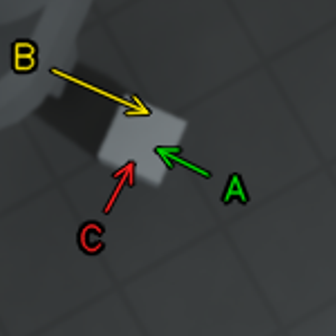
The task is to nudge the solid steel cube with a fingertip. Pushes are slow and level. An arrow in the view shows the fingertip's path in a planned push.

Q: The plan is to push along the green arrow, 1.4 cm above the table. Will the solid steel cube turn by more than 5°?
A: No
